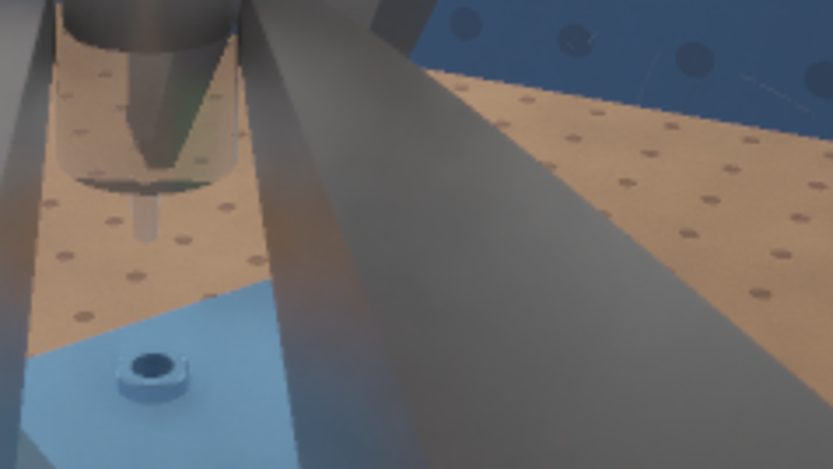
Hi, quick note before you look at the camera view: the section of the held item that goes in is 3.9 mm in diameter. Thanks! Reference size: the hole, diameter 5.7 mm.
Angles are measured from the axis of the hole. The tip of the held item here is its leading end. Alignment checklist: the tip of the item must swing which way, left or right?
right
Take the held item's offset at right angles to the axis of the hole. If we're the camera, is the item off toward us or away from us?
away from us
